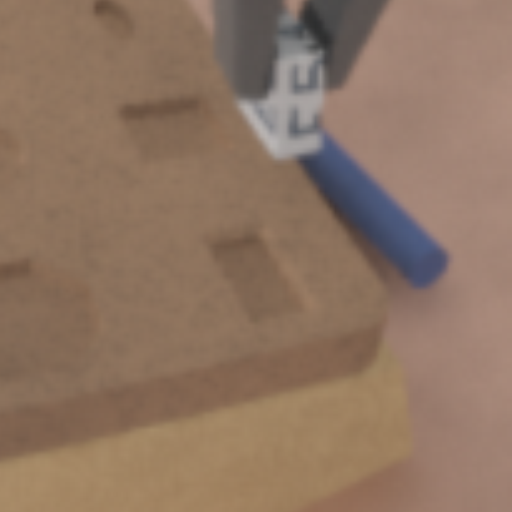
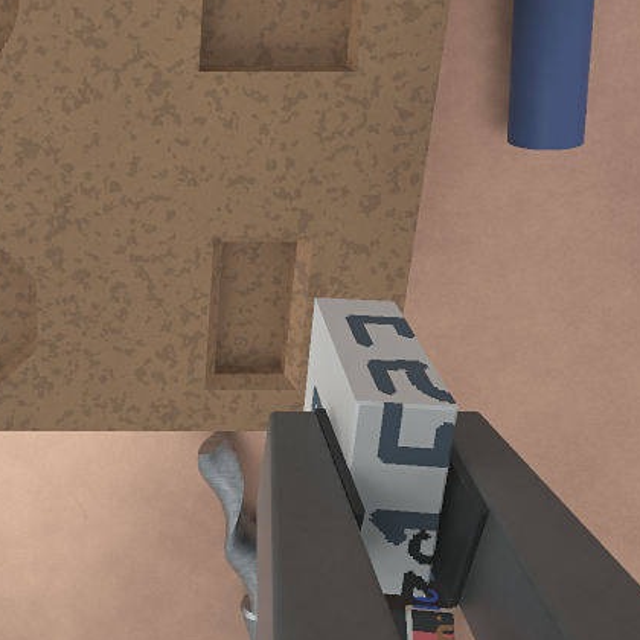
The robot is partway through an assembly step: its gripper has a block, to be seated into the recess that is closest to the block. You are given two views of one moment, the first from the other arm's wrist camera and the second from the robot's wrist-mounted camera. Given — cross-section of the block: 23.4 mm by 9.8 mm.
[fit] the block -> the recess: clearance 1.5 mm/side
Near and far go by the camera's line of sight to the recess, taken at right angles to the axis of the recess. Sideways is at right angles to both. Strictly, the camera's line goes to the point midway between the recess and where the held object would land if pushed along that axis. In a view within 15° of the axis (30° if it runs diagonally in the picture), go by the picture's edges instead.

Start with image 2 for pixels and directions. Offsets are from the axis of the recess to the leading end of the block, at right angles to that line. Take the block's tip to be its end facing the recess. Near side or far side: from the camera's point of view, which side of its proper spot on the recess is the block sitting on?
Near side
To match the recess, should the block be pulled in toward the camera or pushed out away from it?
Pushed out
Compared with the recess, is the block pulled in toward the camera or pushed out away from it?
Pulled in
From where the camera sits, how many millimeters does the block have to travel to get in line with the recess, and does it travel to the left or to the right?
7.4 mm, to the left
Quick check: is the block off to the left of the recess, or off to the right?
It's off to the right.
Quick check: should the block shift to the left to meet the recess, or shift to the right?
It should shift to the left.
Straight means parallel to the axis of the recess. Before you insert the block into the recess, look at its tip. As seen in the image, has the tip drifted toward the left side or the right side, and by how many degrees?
The right side, 5 degrees
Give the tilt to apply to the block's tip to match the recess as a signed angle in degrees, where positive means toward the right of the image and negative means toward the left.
-5°
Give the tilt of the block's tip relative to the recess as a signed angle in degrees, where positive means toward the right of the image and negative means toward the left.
+5°
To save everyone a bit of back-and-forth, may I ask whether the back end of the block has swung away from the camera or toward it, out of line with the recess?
Toward
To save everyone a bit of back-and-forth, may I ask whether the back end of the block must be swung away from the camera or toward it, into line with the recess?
Away
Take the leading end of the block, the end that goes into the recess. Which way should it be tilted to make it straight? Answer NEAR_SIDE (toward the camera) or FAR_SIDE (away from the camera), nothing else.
NEAR_SIDE
